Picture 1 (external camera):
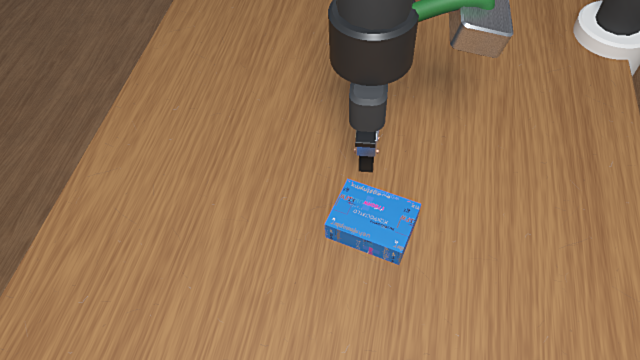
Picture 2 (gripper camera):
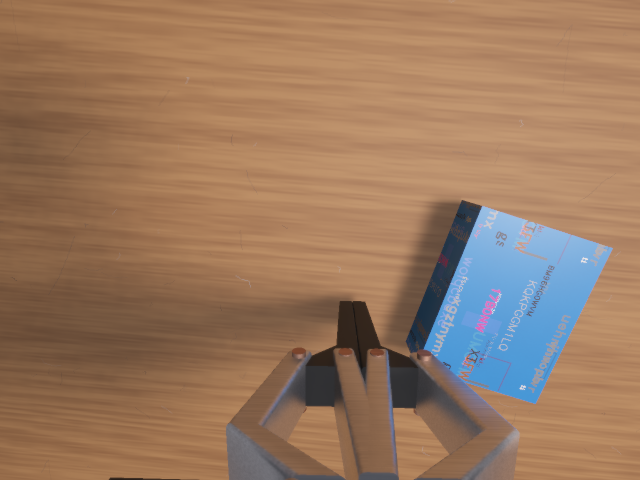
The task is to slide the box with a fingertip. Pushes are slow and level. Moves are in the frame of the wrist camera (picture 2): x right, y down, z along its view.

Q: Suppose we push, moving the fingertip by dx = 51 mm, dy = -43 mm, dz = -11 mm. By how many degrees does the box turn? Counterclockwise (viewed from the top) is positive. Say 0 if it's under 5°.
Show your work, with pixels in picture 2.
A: The push goes from [352, 315] to [471, 221].
In picture 2, it goes mostly right.
The center of mass is at [497, 299].
The push's line passes above the center of mass.
Pushing right, above the center of mass, turns it clockwise.
Answer: -16

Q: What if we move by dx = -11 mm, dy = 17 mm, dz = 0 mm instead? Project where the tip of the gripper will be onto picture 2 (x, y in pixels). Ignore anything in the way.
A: [328, 352]

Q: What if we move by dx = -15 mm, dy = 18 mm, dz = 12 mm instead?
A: [320, 347]

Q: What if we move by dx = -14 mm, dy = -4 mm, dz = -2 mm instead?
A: [322, 308]
